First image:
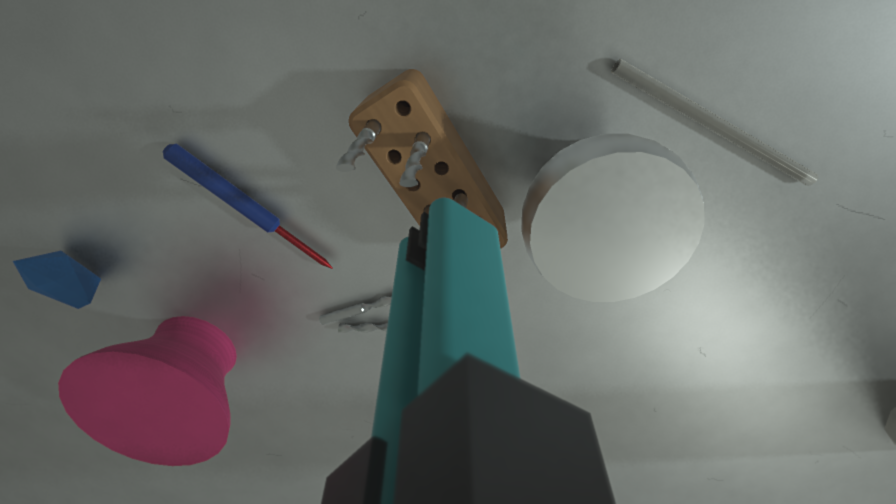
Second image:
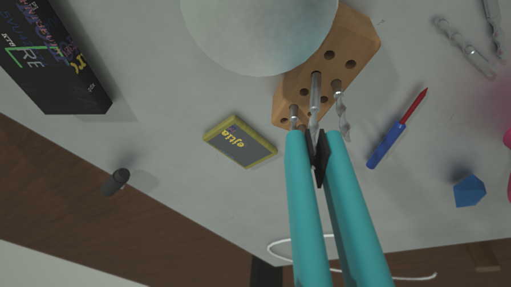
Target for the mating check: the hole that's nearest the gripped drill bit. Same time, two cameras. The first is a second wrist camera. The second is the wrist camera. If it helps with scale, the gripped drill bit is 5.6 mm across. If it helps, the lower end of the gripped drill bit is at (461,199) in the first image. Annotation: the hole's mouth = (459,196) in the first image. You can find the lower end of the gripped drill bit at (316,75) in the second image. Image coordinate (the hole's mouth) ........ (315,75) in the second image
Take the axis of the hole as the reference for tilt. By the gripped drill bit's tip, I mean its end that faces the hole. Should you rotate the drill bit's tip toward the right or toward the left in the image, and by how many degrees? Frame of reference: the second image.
Toward the left, 7°
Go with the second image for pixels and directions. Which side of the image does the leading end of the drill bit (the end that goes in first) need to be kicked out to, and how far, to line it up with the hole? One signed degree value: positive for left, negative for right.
7°
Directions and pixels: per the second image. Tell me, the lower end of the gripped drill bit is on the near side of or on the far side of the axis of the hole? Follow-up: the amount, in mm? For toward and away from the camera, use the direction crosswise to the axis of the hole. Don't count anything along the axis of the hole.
1.2 mm to the near side
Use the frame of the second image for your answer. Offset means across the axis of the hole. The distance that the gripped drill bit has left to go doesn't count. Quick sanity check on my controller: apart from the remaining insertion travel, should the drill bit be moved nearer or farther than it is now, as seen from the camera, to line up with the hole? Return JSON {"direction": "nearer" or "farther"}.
{"direction": "farther"}
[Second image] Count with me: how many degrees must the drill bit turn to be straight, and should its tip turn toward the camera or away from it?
6 degrees, away from the camera.
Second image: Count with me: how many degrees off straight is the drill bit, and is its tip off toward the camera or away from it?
6 degrees, toward the camera.
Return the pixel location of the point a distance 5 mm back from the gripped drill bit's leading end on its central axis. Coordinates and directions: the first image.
(460,203)
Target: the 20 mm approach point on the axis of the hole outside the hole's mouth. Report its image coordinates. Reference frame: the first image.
(457,217)
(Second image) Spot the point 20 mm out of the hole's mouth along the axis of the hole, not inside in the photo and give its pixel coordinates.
(318,96)
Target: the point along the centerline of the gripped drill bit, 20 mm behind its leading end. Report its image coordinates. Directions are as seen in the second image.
(315,100)
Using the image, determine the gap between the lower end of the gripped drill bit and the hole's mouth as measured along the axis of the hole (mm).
2.1
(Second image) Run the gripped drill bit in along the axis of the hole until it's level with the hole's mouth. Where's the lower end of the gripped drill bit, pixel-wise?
(316,73)
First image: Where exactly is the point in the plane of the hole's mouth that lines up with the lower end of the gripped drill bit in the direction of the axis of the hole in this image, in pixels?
(461,197)
